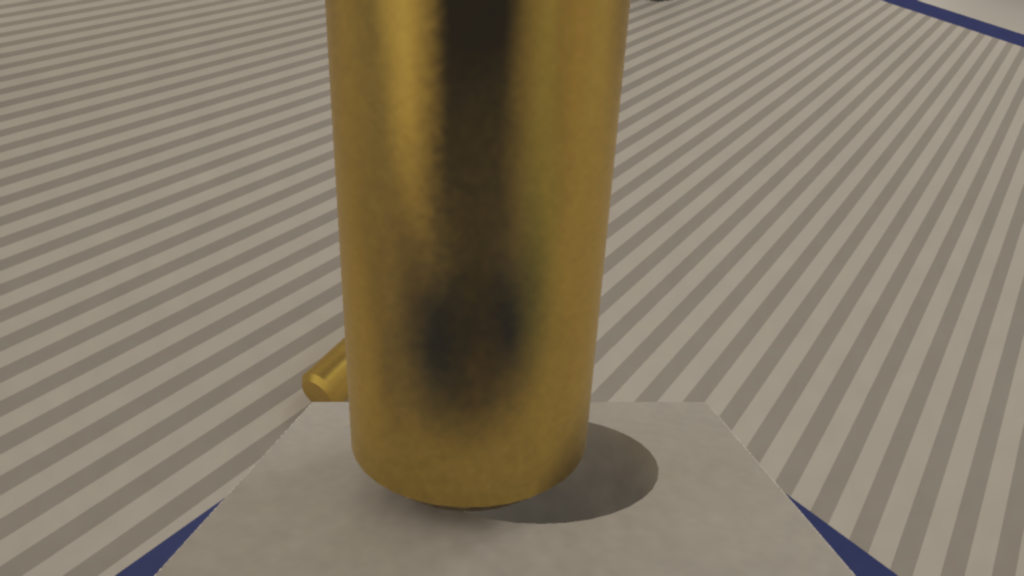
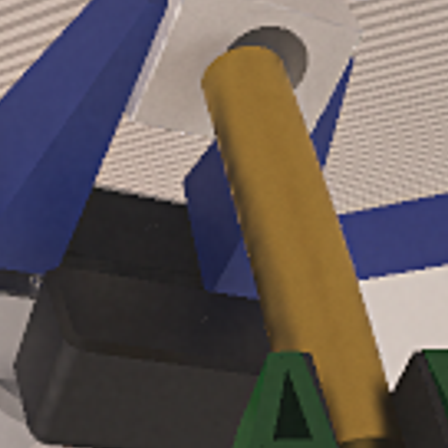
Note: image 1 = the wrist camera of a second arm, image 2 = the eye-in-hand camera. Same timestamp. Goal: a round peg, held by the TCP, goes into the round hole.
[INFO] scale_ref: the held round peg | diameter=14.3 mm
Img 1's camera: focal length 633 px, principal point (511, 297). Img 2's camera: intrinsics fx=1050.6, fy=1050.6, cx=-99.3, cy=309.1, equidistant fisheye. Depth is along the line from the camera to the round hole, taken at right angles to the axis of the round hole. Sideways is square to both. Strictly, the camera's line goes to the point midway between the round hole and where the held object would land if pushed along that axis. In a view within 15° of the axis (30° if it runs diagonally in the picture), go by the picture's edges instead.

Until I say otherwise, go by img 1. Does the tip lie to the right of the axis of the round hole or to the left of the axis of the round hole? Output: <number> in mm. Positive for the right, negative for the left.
-4.3
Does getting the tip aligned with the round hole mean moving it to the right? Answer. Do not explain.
yes
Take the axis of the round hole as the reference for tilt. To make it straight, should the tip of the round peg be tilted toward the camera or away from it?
The tip should be tilted 10.8° toward the camera.
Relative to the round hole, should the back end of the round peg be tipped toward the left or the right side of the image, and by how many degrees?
Toward the left side, 2.3 degrees
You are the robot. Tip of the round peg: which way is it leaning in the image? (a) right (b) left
b
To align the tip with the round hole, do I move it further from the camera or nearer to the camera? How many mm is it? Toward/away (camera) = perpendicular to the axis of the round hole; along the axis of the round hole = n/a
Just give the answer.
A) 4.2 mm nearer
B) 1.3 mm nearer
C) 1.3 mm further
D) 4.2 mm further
C
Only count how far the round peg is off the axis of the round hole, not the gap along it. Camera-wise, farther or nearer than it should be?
Nearer
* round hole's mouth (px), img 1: (536, 459)
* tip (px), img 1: (469, 451)
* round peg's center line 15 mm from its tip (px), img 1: (474, 219)
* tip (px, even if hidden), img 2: (241, 71)
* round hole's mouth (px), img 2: (264, 66)
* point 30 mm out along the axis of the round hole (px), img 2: (321, 176)
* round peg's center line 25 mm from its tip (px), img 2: (277, 186)
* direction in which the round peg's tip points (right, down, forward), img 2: [-0.02, -0.83, 0.56]
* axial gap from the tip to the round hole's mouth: 1.2 mm
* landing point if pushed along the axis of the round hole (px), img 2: (239, 67)
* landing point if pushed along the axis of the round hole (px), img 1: (469, 469)
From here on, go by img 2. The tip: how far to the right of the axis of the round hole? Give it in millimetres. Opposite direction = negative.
-3.9
